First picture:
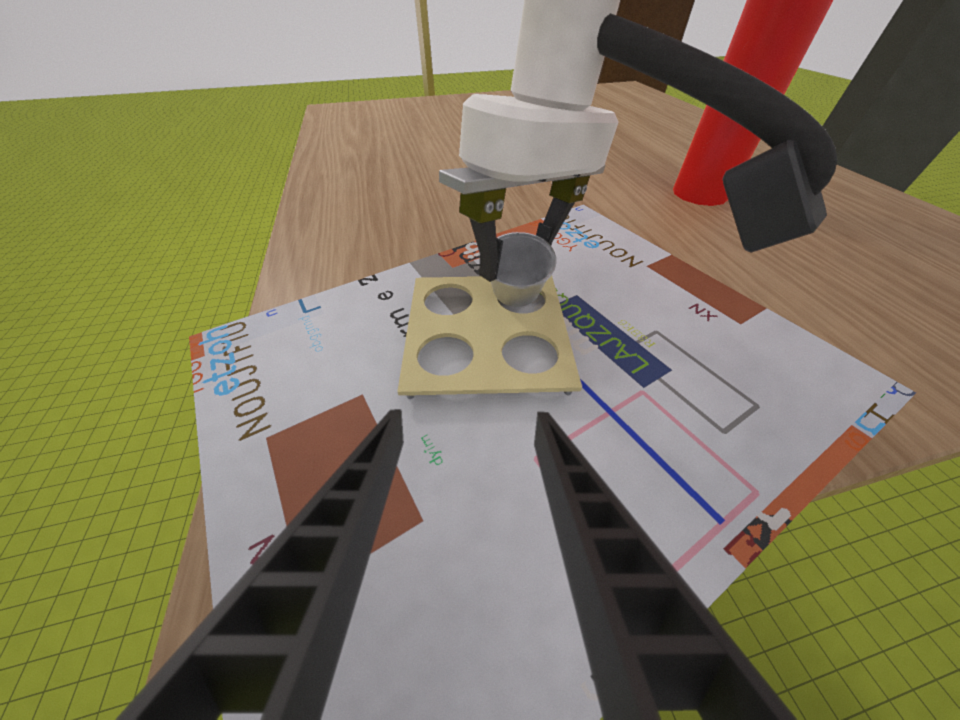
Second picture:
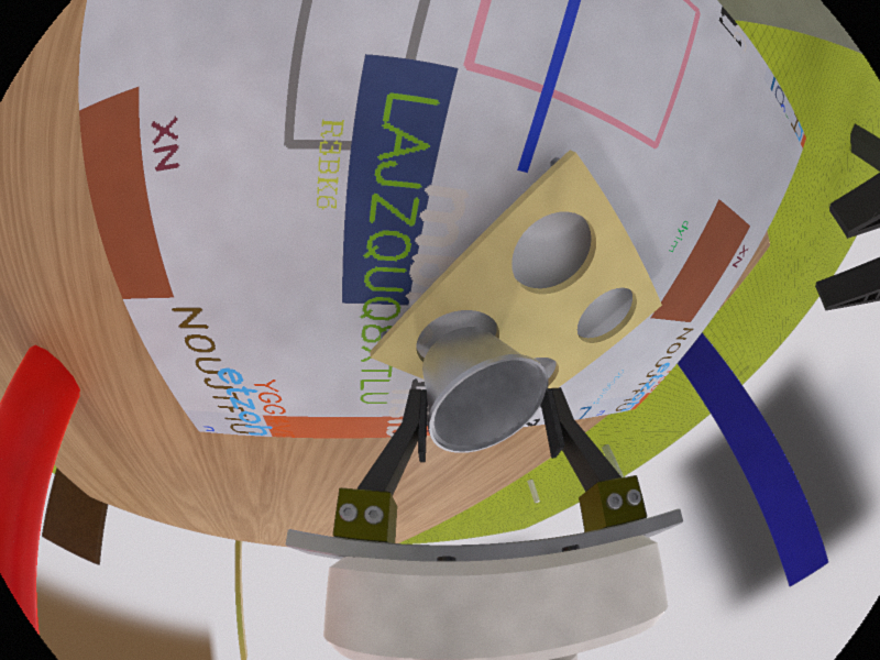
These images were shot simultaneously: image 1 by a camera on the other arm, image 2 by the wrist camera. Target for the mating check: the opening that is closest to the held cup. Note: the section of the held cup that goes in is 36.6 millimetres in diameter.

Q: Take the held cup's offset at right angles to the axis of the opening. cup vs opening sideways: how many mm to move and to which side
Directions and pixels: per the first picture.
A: 4.6 mm, right
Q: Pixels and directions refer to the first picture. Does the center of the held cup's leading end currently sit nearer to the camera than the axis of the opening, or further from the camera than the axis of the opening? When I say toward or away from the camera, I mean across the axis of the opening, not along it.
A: Further
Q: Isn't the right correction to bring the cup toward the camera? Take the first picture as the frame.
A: Yes
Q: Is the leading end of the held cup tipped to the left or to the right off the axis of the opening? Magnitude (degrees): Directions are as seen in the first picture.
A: 1° left
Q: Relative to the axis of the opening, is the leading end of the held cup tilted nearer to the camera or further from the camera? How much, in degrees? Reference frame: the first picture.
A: 13° further
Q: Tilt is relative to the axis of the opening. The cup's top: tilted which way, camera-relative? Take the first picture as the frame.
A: Toward the camera.
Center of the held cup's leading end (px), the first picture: x=516, y=287
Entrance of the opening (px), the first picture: x=521, y=297
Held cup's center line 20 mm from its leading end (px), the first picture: x=518, y=270
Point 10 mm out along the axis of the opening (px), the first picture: x=522, y=286
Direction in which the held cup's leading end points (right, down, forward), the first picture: [0.02, 0.47, 0.88]
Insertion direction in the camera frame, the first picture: [0.01, 0.65, 0.76]
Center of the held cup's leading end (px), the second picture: x=461, y=361
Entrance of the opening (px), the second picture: x=458, y=343
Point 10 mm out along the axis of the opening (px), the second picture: x=463, y=359
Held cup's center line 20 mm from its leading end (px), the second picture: x=479, y=390
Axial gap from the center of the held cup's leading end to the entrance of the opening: 5.7 mm
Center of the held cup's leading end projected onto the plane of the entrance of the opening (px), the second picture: x=458, y=352
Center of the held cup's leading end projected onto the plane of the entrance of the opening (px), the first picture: x=515, y=293
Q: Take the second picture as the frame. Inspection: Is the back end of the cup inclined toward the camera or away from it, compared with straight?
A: The back end is inclined 6° toward the camera.
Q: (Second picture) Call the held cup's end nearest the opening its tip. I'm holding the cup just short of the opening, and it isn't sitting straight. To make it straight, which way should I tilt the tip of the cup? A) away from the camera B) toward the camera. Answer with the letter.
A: B
